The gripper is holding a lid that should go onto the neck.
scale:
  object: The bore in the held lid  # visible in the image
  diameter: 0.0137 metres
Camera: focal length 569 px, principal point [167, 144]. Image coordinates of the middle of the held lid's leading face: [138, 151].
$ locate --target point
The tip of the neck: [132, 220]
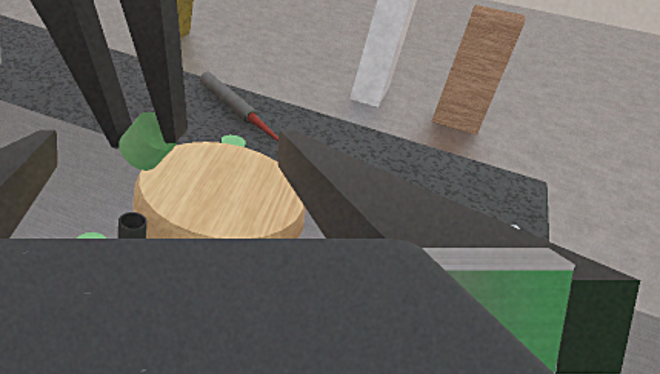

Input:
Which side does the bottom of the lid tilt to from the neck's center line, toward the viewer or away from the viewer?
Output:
away
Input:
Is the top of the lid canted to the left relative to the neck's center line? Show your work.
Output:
Bottom at [138, 151]
10 mm back along its center line: [151, 137]
If it were straight, that would be at [140, 129]
The difference has a component of 11.8 px to the right
At about 2.62 px/mm, that's 11.8 / 2.62 = 4.5 mm
Its top leans asin(4.5 / 10) = 27° that way, so its bottom points to the left
Answer: no
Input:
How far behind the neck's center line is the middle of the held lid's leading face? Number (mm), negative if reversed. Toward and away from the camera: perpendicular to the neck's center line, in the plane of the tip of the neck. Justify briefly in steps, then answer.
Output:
Bottom at [138, 151], neck at [132, 220]
Gap along the axis ≈ 33.5 mm
Pushed straight on, it lands at [134, 219]
Its miss has a component of 1.7 px away from the viewer
Scale that way ≈ 1.51 px/mm
Offset = 1.7 / 1.51 = 1.1 mm
Answer: 1.1
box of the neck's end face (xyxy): [118, 211, 147, 230]
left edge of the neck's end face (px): [118, 219]
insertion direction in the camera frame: [-0.08, 0.85, 0.52]
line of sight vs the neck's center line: 51 degrees
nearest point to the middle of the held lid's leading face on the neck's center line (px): [137, 153]
